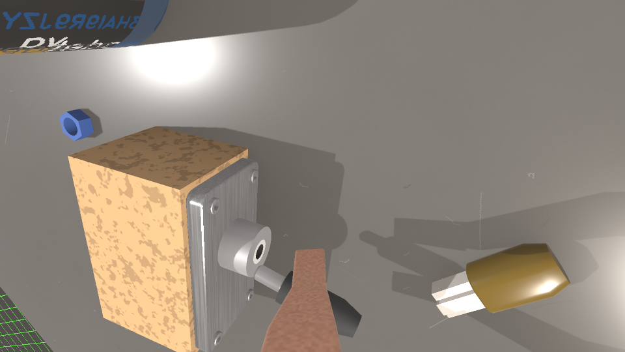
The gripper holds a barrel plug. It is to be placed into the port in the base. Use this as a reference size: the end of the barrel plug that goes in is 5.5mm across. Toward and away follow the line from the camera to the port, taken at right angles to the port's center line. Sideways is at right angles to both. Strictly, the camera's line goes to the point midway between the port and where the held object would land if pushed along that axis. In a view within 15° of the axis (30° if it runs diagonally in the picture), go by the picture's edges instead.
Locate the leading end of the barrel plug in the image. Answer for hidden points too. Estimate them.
(256, 270)
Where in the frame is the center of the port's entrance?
(259, 251)
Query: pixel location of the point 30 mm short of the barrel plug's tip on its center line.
(334, 313)
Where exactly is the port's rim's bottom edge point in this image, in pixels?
(256, 259)
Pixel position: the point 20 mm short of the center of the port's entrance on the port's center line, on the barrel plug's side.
(307, 268)
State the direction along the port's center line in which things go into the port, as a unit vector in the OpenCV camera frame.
[-0.93, -0.24, 0.28]
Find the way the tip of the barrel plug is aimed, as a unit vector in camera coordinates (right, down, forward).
[-0.89, -0.40, 0.22]
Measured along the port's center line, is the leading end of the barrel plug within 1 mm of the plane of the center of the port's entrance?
No
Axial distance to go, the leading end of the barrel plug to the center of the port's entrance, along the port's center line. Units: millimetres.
5 mm
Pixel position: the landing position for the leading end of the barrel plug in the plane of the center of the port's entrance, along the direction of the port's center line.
(244, 266)
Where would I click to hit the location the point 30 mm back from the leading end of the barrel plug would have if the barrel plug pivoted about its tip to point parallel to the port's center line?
(338, 300)
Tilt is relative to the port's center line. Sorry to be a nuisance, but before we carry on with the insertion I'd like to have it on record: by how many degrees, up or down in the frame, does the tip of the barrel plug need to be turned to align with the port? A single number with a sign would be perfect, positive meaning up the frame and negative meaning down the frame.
-9°
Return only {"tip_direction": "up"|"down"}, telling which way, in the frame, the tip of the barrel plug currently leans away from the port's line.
{"tip_direction": "up"}
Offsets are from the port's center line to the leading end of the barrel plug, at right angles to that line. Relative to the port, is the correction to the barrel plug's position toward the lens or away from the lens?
Away from the lens
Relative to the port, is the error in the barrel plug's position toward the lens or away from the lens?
Toward the lens
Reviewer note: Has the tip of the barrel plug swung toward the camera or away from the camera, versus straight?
The tip has swung 6° toward the camera.
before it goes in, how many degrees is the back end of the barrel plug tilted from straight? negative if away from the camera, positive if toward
-6°
